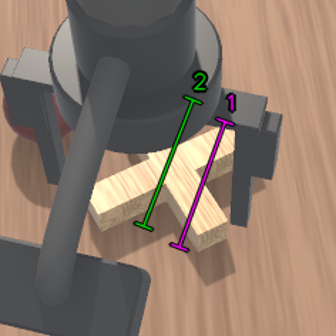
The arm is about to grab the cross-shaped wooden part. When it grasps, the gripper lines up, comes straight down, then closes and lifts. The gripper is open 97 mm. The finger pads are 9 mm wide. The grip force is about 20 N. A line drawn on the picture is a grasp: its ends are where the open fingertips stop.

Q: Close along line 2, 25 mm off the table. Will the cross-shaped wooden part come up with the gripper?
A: No.
